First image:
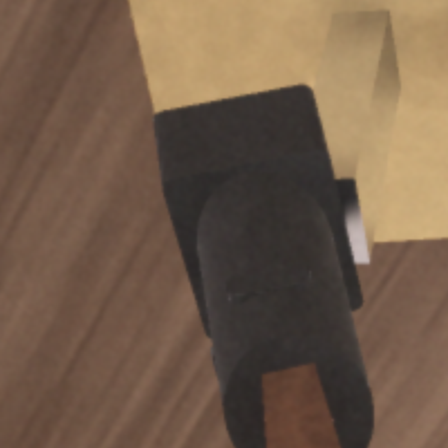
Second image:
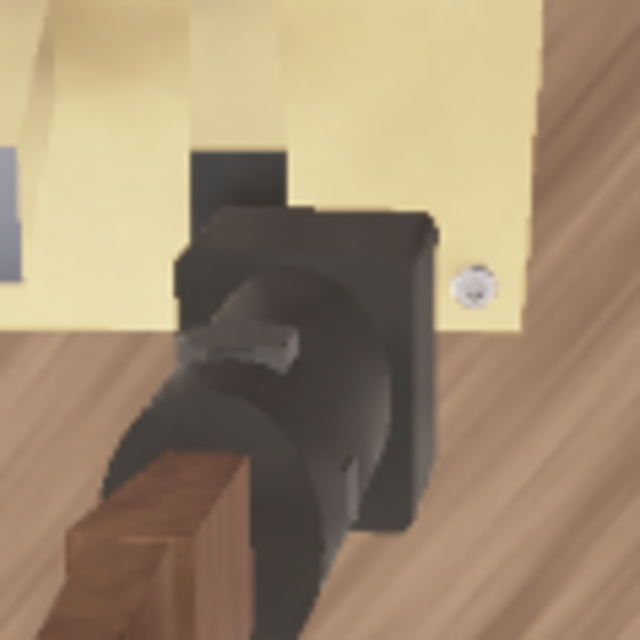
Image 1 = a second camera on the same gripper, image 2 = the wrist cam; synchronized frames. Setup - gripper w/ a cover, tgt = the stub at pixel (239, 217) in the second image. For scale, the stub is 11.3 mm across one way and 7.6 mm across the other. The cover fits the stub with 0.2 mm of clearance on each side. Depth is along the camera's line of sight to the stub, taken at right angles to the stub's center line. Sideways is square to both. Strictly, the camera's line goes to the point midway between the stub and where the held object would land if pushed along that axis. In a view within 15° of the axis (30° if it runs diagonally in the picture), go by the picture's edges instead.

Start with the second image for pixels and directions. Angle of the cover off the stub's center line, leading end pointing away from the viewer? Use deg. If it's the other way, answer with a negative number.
7
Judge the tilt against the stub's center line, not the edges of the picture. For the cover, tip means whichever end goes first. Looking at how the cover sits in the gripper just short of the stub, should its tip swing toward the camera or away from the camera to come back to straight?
Its tip should swing 7° toward the camera.
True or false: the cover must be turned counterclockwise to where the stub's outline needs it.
False
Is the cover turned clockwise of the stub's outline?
No.
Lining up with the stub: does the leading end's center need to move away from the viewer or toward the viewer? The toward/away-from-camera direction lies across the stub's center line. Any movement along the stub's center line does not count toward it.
toward
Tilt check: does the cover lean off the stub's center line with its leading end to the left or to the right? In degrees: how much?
right, 12°
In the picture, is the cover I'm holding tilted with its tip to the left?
No
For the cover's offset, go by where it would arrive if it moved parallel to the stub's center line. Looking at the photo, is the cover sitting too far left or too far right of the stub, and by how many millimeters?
Too far right, 6 mm
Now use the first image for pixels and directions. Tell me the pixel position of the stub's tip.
(329, 222)
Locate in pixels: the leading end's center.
(252, 177)
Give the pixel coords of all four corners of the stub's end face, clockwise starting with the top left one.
(289, 181), (355, 177), (369, 262), (305, 266)
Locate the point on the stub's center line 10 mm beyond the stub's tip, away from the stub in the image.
(320, 264)
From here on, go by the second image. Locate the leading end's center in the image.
(327, 339)
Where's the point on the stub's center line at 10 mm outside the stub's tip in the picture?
(241, 263)
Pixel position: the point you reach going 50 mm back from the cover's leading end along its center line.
(190, 574)
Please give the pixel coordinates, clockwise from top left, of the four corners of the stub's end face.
(190, 147), (288, 148), (287, 285), (191, 284)
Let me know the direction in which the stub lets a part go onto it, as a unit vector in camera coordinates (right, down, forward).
[-0.09, -0.48, 0.87]
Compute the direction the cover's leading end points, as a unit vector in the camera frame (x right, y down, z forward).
[0.13, -0.38, 0.92]
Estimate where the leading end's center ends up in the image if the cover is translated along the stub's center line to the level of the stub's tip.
(325, 319)
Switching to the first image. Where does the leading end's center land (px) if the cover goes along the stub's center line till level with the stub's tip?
(257, 160)
